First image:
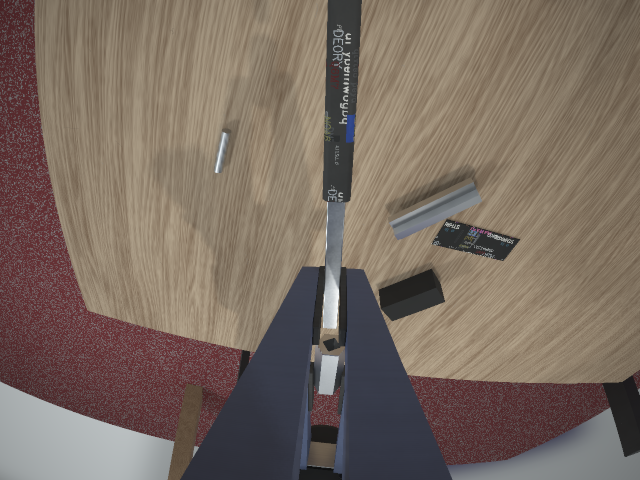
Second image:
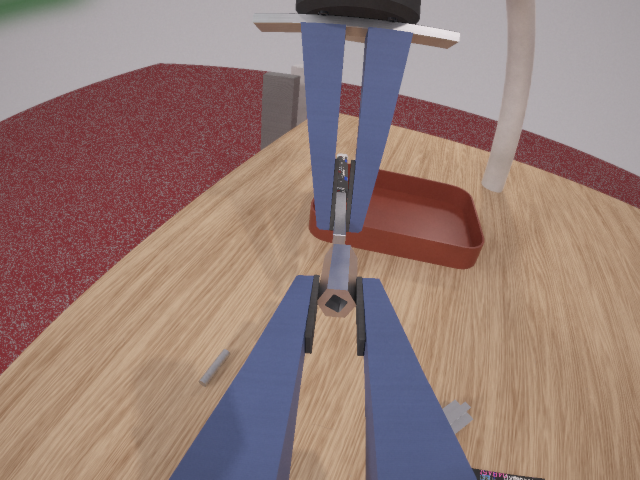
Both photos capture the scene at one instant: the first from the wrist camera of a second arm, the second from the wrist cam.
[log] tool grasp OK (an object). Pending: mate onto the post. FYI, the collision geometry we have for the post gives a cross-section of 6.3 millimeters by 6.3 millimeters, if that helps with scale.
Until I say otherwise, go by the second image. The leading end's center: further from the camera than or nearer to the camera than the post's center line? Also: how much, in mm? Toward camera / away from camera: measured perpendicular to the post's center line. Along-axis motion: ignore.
Further, 0.6 mm
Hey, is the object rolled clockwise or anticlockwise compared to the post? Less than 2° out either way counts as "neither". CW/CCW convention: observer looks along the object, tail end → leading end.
Clockwise
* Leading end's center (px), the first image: (331, 344)
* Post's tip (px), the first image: (329, 323)
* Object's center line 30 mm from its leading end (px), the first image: (327, 378)
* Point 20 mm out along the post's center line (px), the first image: (328, 350)
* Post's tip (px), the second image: (339, 240)
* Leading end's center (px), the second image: (341, 256)
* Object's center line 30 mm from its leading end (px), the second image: (337, 294)
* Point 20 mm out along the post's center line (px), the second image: (338, 260)
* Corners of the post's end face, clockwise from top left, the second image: (333, 234), (345, 235), (344, 246), (332, 245)
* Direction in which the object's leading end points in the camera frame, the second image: [0.10, -0.47, 0.88]
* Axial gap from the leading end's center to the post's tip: 15.4 mm
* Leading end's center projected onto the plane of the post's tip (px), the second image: (341, 241)
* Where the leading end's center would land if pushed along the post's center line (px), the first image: (333, 323)
